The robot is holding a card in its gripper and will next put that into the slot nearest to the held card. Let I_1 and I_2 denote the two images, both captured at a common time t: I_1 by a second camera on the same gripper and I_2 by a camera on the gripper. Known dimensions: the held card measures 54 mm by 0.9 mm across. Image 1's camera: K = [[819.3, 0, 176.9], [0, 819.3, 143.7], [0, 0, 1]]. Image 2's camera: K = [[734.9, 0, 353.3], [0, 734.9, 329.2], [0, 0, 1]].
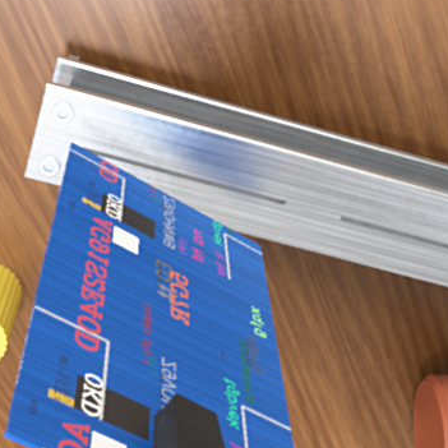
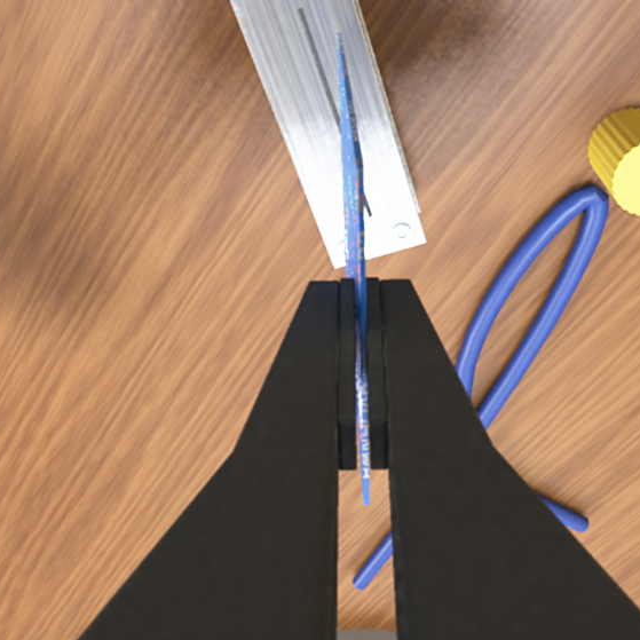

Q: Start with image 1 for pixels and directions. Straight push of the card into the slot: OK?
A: No. Swing the card's tail end 3° nearer to the camera, pivoting on its leading end. Twist it 17° anticlockwise, as seen from its tail end. Shift the card 3.9 mm to the right and 1.1 mm further from the camera. Then slide it straight in.
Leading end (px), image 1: [168, 196]
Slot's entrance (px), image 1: [184, 176]
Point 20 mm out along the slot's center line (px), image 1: [184, 215]
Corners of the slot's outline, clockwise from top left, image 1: [85, 147], [282, 200], [280, 204], [84, 152]
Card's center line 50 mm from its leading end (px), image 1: [167, 338]
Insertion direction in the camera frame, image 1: [0.01, -0.42, 0.91]
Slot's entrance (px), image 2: [338, 121]
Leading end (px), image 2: [343, 155]
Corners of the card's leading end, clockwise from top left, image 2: [337, 39], [341, 39], [348, 253], [344, 254]
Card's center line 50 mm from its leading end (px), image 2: [352, 246]
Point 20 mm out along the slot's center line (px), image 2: [337, 150]
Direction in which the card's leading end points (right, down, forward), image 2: [-0.04, -0.52, 0.85]
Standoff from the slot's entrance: 12.6 mm
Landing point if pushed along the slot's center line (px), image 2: [343, 136]
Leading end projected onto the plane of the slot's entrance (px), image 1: [169, 172]
